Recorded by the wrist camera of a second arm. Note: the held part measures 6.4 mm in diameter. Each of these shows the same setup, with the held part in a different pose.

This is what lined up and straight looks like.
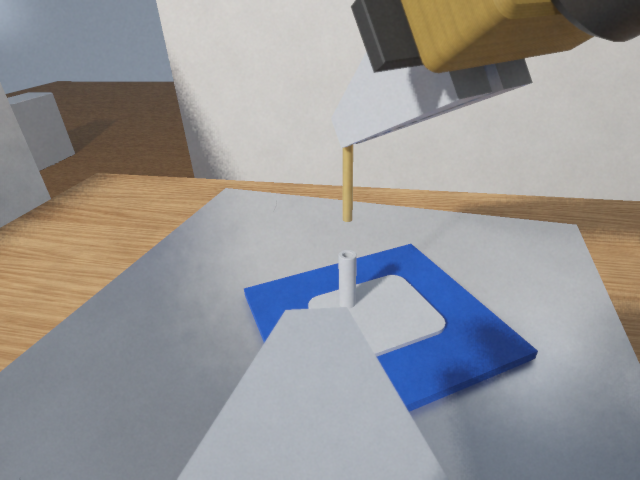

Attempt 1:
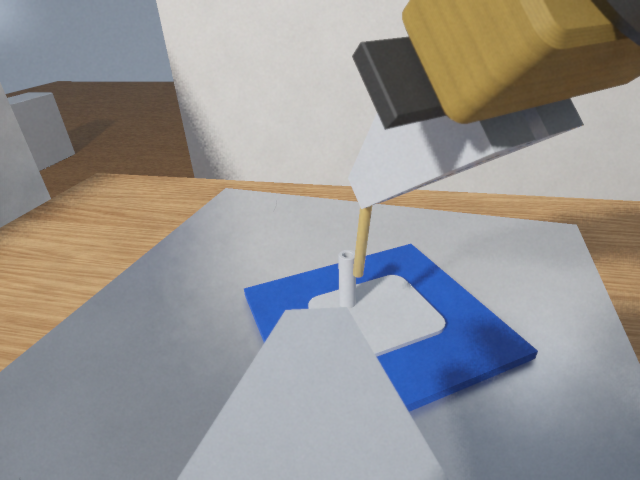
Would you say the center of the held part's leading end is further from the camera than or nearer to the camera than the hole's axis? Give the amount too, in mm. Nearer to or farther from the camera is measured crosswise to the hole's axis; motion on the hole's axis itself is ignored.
31.7 mm nearer

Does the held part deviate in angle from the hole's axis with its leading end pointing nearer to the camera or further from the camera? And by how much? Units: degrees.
5.9° further

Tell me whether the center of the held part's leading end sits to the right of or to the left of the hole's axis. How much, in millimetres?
6.8 mm right

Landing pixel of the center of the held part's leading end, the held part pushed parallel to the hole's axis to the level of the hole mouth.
(357, 283)

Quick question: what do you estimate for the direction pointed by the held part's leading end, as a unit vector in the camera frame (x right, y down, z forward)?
[-0.03, 0.78, 0.62]

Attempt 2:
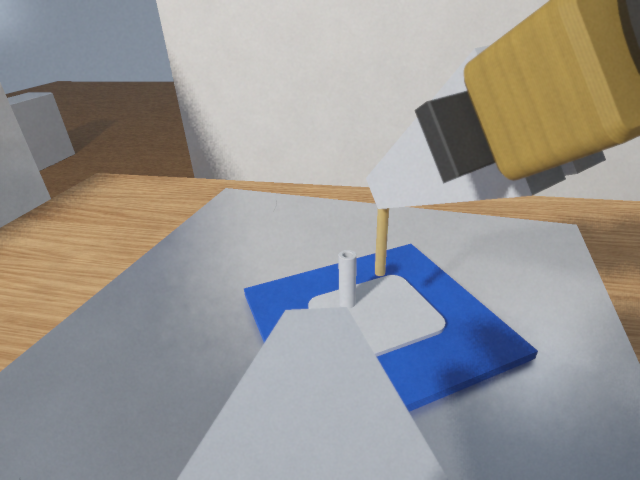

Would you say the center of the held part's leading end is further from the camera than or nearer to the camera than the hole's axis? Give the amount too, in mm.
25.1 mm nearer

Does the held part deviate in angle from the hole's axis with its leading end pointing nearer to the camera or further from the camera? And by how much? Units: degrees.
4.0° further

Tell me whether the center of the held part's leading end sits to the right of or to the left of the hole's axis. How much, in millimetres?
21.2 mm right

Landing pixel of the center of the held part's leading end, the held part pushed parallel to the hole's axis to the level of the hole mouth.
(379, 277)

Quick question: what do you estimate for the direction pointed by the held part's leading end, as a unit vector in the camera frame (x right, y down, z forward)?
[0.05, 0.80, 0.59]

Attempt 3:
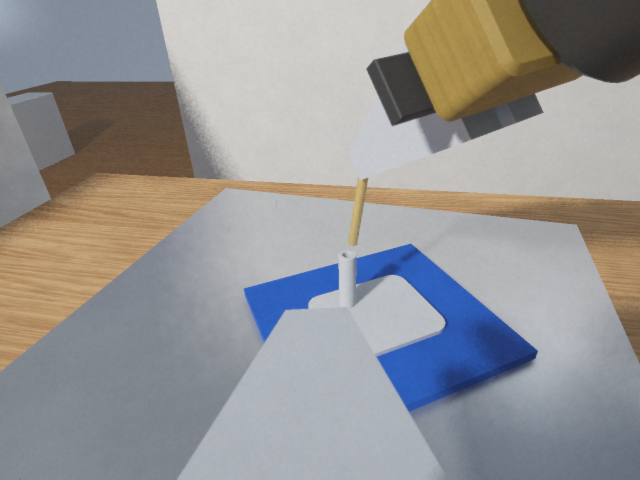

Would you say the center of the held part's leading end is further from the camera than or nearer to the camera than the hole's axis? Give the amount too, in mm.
2.4 mm further

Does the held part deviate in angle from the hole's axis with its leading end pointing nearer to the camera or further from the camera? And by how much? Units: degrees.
2.0° further

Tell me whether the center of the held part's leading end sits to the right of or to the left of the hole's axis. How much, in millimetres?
3.3 mm right

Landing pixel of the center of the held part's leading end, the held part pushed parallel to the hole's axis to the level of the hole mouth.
(352, 252)

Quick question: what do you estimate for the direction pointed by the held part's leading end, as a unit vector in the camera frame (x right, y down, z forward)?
[-0.09, 0.82, 0.57]

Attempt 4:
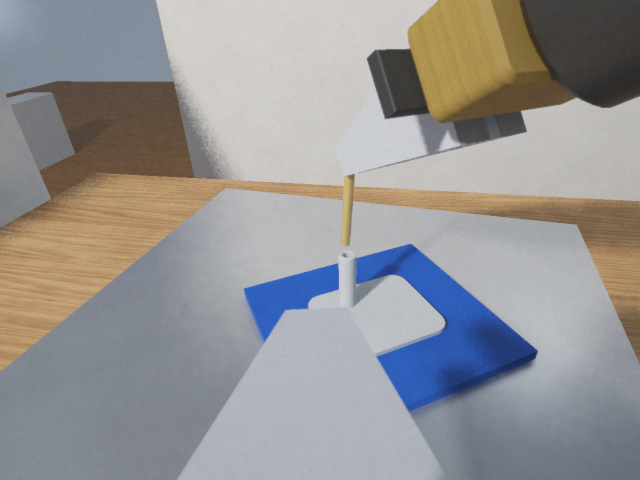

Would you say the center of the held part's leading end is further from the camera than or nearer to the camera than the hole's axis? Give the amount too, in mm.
0.9 mm nearer

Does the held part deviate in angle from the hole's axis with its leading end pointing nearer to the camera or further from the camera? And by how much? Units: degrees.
2.3° nearer

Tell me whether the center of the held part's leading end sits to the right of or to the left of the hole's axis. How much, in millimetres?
1.6 mm left

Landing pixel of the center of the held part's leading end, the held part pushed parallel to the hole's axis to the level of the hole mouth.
(345, 255)

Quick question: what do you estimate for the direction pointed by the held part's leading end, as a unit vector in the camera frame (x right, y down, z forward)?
[-0.02, 0.86, 0.50]

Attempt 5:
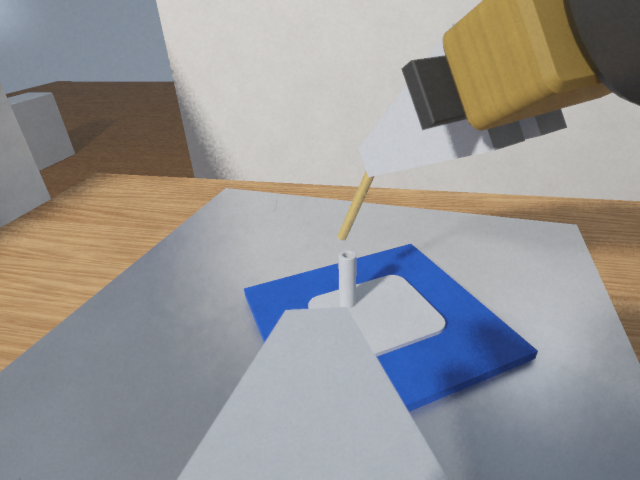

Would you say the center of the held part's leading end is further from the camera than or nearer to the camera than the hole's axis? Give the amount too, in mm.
1.6 mm further

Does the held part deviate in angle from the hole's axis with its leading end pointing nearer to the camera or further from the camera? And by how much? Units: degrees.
2.4° further

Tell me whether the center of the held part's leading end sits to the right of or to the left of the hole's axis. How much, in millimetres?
3.9 mm left

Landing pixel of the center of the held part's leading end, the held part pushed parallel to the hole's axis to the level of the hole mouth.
(341, 253)

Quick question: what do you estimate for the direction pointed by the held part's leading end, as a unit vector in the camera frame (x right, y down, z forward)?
[-0.32, 0.77, 0.56]

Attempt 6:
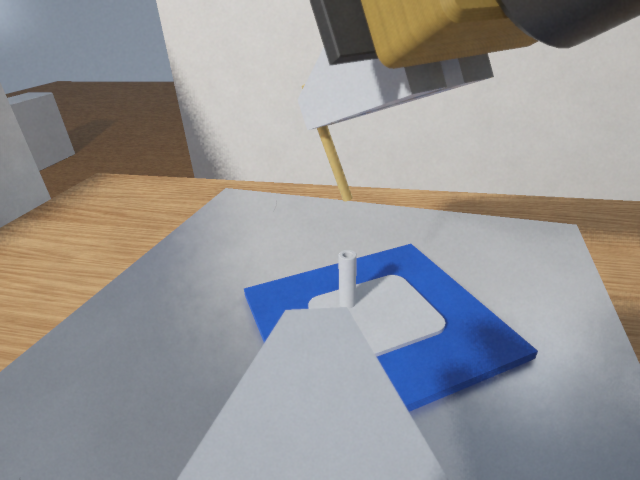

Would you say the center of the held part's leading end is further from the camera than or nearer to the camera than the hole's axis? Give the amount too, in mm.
3.5 mm further

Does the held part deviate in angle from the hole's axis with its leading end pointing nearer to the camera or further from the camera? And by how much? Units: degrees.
0.9° nearer

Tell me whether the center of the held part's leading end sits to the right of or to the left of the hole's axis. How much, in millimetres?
0.1 mm right

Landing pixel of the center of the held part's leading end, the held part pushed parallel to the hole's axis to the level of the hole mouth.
(347, 251)

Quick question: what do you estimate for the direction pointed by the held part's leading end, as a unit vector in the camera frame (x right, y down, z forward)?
[0.34, 0.81, 0.47]
